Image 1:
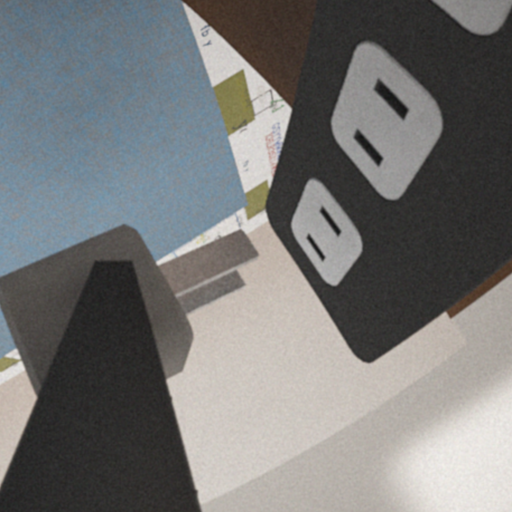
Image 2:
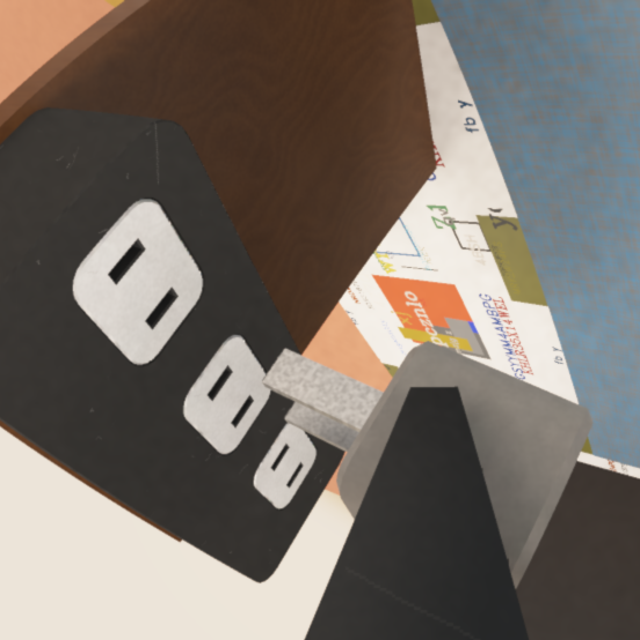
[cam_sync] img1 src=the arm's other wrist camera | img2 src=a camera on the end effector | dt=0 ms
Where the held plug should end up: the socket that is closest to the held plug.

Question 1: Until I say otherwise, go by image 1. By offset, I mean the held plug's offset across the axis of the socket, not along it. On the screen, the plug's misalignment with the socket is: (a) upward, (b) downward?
(a) upward
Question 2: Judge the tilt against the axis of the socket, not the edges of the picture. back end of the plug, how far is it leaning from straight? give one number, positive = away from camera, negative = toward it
-3°
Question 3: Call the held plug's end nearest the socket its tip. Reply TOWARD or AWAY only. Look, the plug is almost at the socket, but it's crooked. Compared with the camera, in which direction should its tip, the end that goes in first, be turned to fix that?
TOWARD
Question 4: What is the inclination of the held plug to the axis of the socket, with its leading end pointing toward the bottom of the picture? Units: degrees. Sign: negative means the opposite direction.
+1
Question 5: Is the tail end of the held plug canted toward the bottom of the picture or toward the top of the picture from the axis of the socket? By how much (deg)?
up, 1 degree
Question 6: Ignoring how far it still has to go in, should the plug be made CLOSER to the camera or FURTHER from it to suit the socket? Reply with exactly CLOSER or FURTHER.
FURTHER
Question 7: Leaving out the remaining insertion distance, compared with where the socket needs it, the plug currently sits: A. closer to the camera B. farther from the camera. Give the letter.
A
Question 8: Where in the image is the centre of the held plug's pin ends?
[244, 259]
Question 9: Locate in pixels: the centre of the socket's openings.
[322, 234]
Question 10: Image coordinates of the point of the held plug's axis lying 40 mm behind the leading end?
[51, 346]
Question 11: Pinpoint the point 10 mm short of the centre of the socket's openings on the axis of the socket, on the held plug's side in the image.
[289, 252]
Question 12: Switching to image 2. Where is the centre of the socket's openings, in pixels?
[145, 285]
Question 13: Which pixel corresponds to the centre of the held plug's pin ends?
[284, 386]
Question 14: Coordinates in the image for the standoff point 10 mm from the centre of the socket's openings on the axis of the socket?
[186, 302]
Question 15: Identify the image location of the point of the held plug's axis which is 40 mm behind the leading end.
[520, 497]
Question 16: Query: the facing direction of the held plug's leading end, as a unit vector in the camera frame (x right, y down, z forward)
[-0.88, -0.40, 0.26]
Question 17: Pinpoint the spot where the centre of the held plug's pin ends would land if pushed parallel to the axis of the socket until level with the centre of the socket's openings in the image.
[174, 336]
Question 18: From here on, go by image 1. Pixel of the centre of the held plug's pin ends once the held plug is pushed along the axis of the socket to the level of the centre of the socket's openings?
[342, 209]
